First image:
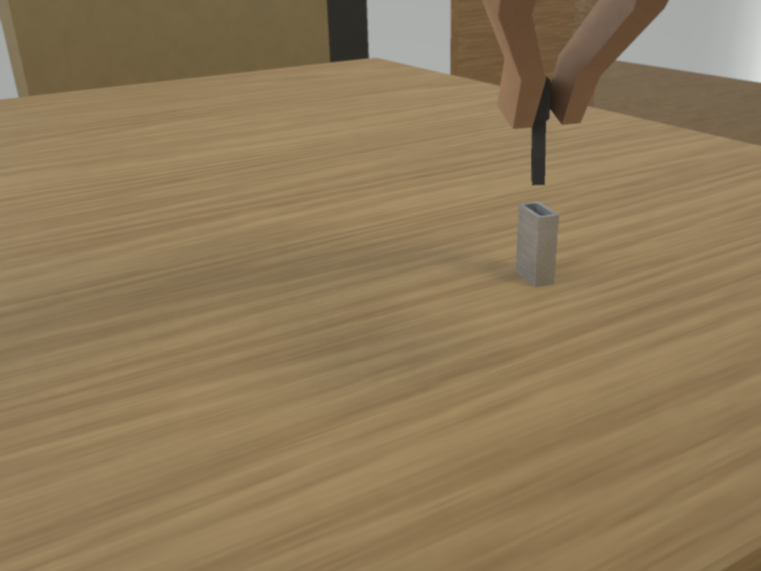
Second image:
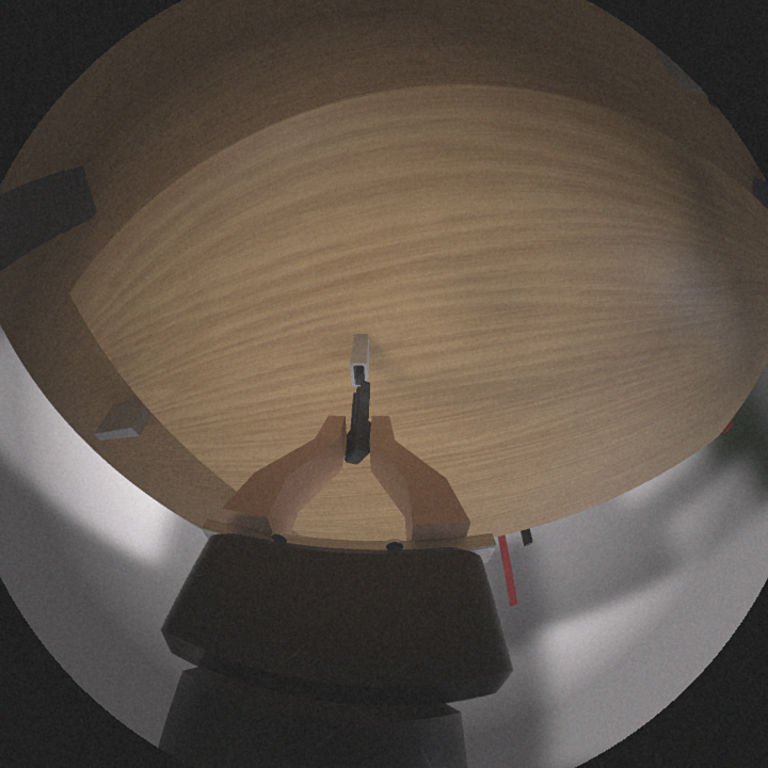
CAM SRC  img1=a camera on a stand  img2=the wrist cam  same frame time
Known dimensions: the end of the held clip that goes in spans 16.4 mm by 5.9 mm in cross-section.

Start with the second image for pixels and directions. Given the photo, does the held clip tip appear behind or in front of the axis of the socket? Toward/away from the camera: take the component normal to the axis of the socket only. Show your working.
The second image: tip at [361, 388], socket at [359, 375]
The first image: tip at [537, 182], socket at [538, 209]
Let g be the gap along the axis, d the offset away from the second image's camera, and s the offset to the right in the second image
s ≈ 2.1 mm
In the second image it looks 7.7 mm out along the axis: 0.66 g + 0.75 d - 0.01 s = 7.7
In the first image it looks 12.6 mm out along the axis: 0.95 g + 0.3 d - 0.12 s = 12.6
Solving: g = 14.2 mm, d = -2.2 mm
Answer: in front
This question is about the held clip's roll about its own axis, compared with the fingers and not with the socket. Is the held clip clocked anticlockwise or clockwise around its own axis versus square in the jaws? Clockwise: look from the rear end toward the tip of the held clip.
clockwise
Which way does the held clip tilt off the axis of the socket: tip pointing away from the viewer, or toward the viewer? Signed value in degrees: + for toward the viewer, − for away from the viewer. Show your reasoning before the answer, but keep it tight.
If it were straight, the held clip would be seen about 44° from end-on
It's seen about 51° from end-on
Its rear end leans 51 - 44 = 7° away from the viewer, so its tip points toward the viewer
Answer: 7
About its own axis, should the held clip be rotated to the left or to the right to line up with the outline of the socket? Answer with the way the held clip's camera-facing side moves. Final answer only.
left
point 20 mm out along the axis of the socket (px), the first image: [541, 169]
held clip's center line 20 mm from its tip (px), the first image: [538, 139]
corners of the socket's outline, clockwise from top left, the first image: [523, 204], [536, 202], [554, 214], [540, 215]
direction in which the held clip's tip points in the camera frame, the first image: [0.05, 0.95, 0.31]
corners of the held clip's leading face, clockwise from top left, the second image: [361, 379], [370, 382], [361, 395], [353, 393]
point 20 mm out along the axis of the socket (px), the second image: [357, 396]
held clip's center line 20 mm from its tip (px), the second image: [359, 414]
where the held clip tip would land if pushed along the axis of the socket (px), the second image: [362, 373]
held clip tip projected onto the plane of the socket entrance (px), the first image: [536, 211]
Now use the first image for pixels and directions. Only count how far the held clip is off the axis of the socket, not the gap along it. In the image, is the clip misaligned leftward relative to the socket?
Yes
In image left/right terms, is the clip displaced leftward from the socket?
Yes
